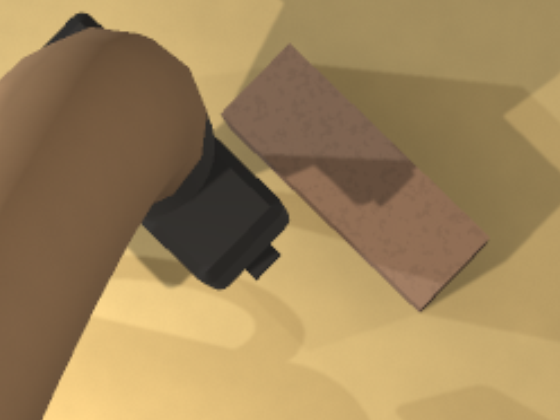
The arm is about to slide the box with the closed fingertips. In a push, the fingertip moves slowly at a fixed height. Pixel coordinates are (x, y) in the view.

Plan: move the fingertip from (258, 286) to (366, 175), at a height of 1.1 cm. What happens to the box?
It slides along with almost no turn.
